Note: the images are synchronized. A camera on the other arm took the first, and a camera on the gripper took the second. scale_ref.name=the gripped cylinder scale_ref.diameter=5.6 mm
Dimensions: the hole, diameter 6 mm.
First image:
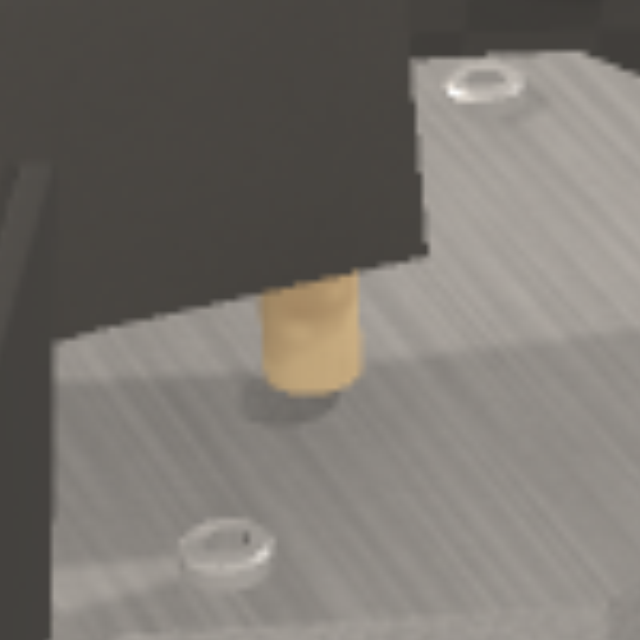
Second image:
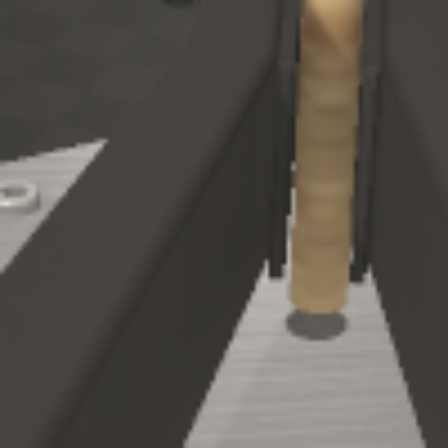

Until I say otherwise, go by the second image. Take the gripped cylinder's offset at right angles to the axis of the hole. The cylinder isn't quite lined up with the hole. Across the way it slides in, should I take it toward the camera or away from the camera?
toward
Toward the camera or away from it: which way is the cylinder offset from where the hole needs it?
Away
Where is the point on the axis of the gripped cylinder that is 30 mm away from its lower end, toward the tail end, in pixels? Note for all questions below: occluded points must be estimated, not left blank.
(332, 13)
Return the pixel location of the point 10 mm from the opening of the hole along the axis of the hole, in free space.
(321, 234)
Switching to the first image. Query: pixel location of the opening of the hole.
(286, 398)
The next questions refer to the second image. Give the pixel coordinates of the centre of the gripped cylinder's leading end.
(318, 298)
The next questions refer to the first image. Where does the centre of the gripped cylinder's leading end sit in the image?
(313, 369)
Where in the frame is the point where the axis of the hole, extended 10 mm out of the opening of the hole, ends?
(270, 251)
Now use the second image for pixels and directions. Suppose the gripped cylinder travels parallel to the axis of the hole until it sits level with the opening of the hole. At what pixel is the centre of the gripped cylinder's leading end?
(317, 313)
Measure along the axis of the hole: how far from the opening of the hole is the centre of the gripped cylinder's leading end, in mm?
2 mm
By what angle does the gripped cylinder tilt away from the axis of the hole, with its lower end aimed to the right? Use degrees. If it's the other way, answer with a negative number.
1
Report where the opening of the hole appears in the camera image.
(316, 322)
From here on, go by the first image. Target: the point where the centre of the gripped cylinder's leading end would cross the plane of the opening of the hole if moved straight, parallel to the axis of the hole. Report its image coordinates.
(315, 394)
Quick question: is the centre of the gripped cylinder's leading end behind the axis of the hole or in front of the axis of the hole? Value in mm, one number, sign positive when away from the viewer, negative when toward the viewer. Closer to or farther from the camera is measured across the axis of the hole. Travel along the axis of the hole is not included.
0
